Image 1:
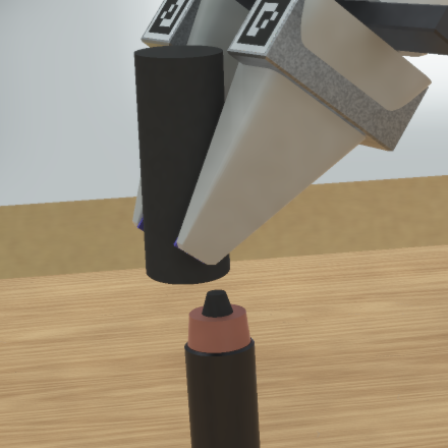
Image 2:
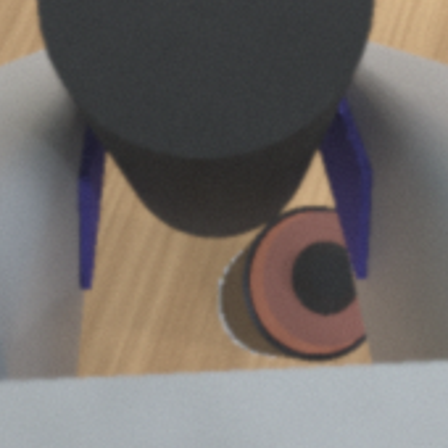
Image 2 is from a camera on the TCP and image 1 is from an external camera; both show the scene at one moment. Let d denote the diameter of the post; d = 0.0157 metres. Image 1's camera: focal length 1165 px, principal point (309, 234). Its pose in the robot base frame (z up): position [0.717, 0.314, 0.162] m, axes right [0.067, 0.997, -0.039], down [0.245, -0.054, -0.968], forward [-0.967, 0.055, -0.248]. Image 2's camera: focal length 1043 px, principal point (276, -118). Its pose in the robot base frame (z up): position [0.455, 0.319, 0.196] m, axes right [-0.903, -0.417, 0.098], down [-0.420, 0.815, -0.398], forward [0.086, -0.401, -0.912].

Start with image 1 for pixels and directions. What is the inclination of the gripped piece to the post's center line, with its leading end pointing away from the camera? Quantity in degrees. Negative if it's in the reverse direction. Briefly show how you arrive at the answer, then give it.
If it were straight, the gripped piece would be seen about 74° from end-on
It's seen about 71° from end-on
Its tail end leans 74 - 71 = 3° towards the camera, so its leading end points away from the camera
Answer: 3

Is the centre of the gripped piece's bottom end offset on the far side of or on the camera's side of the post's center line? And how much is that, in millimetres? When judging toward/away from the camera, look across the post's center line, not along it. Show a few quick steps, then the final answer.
Leading end at (188, 271), post at (216, 292)
Gap along the axis ≈ 10.8 mm
Pushed straight on, it lands at (191, 315)
Its miss has a component of 21.2 px towards the camera
Scale that way ≈ 1.26 px/mm
Offset = 21.2 / 1.26 = 16.8 mm
Answer: Camera's side, 16.8 mm

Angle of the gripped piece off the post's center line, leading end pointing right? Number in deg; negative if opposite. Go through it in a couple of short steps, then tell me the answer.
Leading end at (188, 271)
50 mm back along its center line: (178, 53)
If it were straight, that would be at (173, 52)
The difference has a component of 5.3 px right
At about 4.6 px/mm, that's 5.3 / 4.6 = 1.2 mm
Its tail end leans asin(1.2 / 50) = 1° that way, so its leading end points left
Answer: -1
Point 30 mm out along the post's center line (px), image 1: (208, 173)
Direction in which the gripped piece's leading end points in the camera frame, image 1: [0.01, 0.96, 0.30]
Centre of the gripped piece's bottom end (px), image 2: (217, 139)
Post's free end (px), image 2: (332, 275)
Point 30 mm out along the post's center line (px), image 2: (387, 254)
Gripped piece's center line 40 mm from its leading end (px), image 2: (210, 34)
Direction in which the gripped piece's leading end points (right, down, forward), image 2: [-0.04, 0.40, 0.92]
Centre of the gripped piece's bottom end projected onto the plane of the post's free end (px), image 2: (212, 155)

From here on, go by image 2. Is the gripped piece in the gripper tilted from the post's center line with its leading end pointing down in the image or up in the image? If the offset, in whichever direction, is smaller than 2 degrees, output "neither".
neither
